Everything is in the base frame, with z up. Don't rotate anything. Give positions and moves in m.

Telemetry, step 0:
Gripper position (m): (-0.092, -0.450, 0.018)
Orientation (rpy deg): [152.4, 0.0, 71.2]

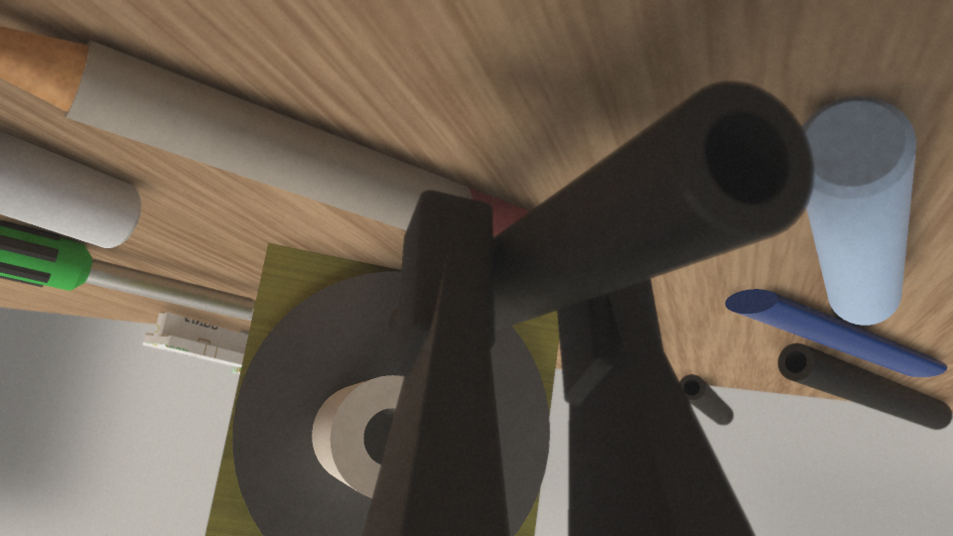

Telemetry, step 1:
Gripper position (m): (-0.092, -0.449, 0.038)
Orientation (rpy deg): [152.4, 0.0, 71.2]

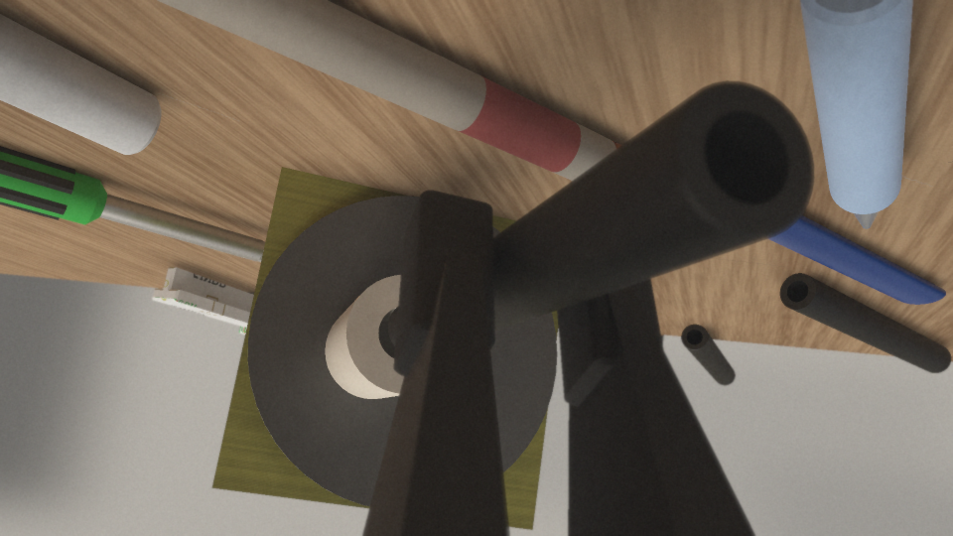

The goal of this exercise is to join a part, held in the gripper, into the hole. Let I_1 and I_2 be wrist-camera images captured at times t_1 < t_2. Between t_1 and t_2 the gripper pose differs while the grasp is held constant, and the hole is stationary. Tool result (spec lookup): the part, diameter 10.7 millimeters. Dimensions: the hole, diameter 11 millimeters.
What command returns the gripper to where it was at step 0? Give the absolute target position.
(-0.092, -0.450, 0.018)
